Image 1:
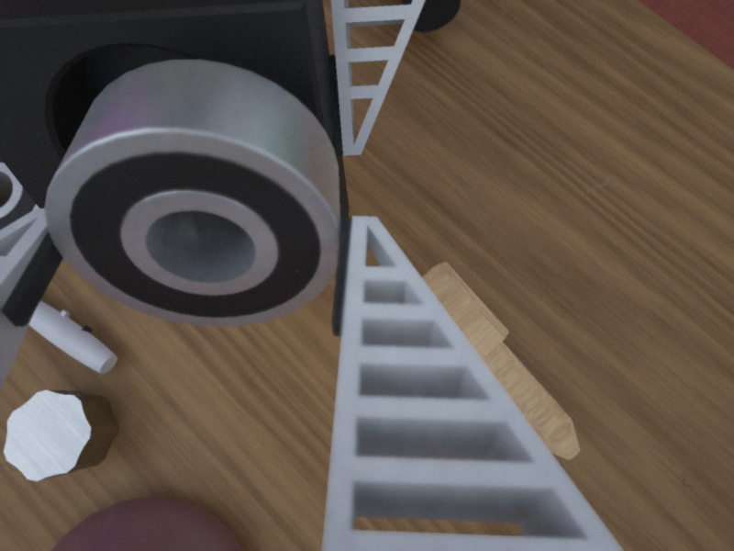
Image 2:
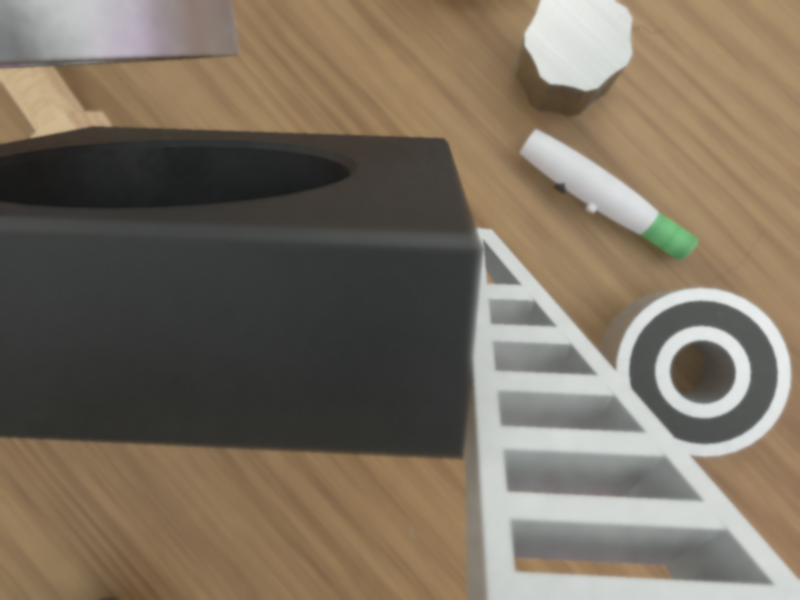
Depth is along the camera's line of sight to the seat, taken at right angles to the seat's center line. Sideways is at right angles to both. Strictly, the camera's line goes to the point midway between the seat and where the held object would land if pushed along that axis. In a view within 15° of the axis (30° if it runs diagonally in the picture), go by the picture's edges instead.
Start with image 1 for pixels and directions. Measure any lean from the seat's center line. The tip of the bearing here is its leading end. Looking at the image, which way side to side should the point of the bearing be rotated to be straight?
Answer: Right

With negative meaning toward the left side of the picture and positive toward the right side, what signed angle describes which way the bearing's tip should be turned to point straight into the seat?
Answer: +3.4°

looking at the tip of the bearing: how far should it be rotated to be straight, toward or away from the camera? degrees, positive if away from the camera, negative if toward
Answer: -2.8°

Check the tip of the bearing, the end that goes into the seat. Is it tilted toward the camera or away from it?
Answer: Away from it

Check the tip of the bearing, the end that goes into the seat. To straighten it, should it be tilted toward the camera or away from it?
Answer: Toward the camera

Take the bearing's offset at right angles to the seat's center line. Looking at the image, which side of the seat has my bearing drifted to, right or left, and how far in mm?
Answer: Right, 9.1 mm

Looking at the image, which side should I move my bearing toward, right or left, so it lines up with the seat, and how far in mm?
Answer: Left, 9.1 mm

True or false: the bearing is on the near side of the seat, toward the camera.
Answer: True

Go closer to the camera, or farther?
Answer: Farther.
